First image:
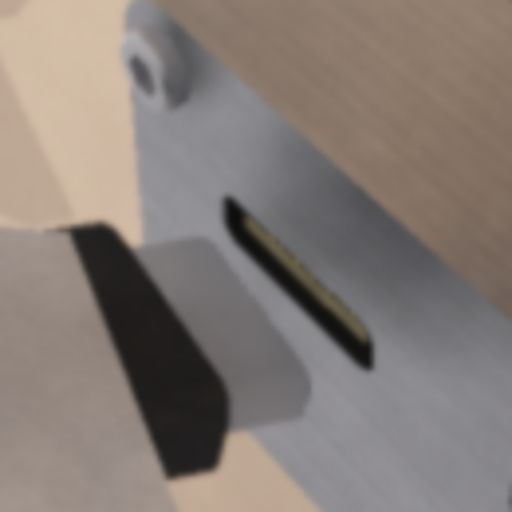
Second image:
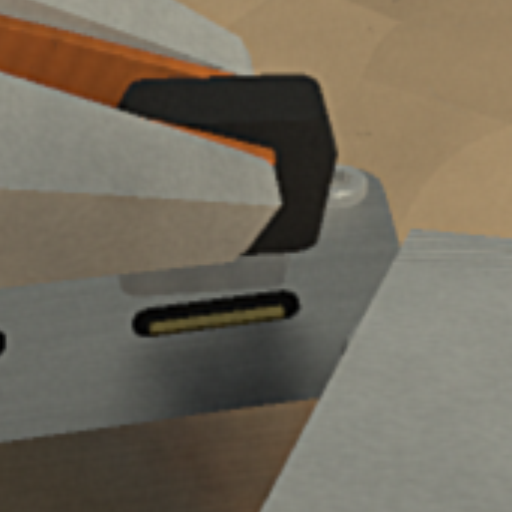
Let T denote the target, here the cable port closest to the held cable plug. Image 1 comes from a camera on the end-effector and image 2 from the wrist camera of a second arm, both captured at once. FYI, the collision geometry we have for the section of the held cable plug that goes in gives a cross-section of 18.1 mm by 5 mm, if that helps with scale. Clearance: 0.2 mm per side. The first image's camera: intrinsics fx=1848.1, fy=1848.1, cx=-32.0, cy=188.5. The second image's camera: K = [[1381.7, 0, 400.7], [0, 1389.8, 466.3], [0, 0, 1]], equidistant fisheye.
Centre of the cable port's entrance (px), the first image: (294, 280)
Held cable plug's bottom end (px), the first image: (250, 324)
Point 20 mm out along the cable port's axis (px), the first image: (67, 406)
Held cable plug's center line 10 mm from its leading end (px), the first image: (127, 345)
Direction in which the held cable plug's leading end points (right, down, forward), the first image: [0.93, -0.13, 0.33]
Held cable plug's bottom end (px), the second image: (202, 275)
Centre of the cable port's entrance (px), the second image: (215, 313)
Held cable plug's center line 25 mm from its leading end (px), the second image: (224, 108)
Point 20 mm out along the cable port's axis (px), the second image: (194, 157)
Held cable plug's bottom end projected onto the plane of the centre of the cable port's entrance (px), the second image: (207, 309)
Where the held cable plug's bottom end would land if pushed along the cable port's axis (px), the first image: (301, 295)
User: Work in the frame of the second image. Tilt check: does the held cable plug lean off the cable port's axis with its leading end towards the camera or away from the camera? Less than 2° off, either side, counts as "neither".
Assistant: Away
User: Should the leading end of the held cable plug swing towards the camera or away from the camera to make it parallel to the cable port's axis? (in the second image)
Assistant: Towards
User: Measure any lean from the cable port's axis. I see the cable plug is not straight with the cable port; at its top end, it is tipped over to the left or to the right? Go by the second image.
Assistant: It is tipped to the right.
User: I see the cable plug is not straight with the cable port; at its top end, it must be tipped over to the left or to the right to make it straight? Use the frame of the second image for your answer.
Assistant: It must be tipped to the left.
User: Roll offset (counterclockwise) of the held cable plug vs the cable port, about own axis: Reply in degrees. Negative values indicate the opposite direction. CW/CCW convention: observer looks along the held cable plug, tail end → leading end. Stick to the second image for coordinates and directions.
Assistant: +4
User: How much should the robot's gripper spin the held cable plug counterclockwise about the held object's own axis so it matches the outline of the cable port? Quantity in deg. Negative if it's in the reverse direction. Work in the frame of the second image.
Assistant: -4
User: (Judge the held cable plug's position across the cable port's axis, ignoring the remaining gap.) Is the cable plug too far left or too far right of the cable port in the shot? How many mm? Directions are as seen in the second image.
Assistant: Left, 1 mm
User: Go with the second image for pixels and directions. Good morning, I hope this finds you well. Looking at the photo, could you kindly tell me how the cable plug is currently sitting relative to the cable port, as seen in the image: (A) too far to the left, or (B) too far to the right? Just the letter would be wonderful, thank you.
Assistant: A
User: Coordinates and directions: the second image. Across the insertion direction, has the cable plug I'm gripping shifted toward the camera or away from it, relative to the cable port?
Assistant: It has shifted away from the camera.
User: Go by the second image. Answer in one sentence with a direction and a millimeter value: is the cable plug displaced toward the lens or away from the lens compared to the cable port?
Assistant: It is displaced 1 mm away from the lens.
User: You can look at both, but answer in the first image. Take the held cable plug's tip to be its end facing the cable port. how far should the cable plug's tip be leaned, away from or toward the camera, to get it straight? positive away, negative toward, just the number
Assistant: -7°
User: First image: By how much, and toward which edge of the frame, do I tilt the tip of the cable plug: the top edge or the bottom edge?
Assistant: 17° toward the top edge
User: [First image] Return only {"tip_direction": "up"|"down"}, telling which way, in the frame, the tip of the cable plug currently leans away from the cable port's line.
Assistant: {"tip_direction": "down"}
